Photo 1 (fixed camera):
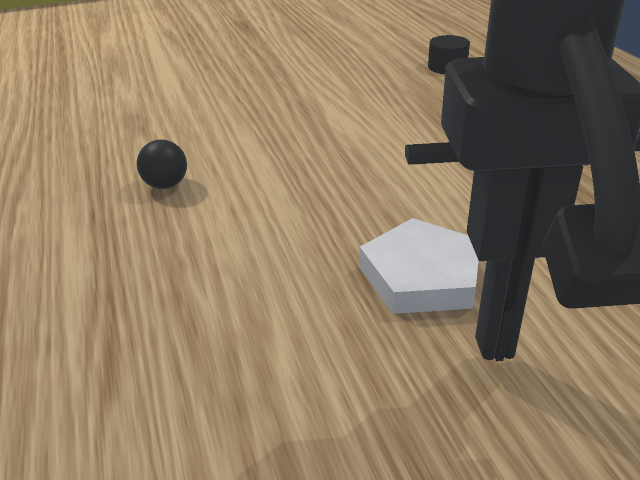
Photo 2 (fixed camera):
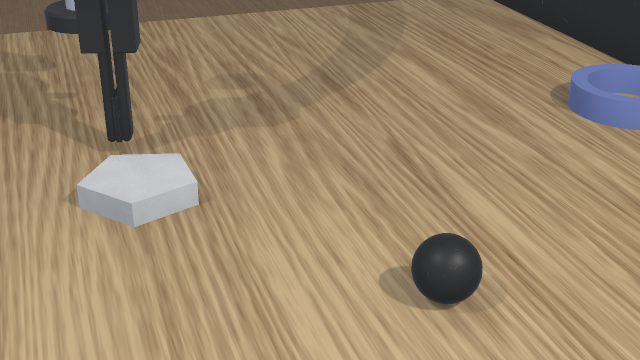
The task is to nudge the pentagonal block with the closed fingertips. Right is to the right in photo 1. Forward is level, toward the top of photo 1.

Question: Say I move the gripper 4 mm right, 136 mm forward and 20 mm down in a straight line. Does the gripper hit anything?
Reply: Yes
